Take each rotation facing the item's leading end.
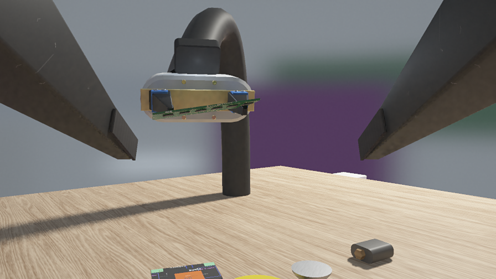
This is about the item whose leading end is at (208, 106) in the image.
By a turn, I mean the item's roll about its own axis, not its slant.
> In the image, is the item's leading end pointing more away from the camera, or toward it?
toward
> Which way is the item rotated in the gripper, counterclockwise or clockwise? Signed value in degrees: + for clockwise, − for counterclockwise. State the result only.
-8
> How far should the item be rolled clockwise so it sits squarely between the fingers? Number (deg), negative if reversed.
8
